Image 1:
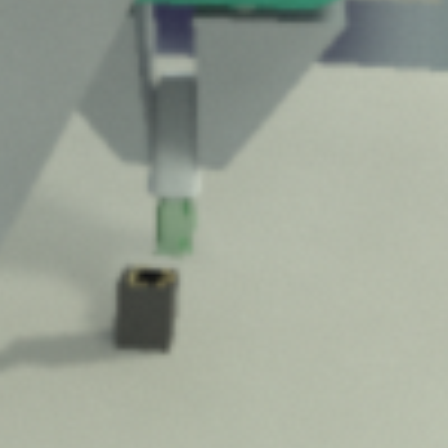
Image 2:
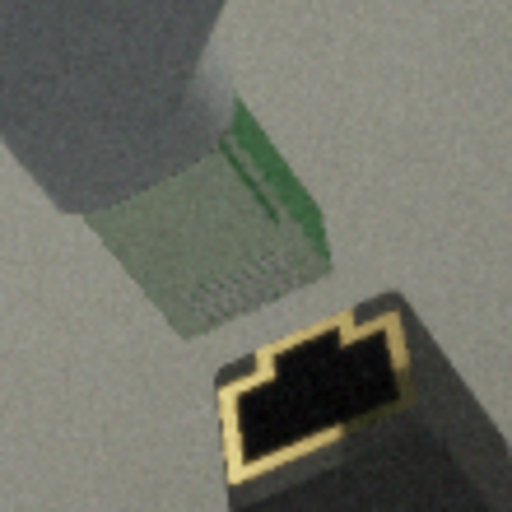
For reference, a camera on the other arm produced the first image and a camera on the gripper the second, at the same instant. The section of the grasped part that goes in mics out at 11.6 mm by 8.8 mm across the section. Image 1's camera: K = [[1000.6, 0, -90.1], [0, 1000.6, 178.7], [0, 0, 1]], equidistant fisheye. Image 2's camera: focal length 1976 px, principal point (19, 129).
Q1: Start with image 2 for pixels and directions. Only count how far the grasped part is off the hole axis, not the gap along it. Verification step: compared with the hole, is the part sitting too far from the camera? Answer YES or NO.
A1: YES
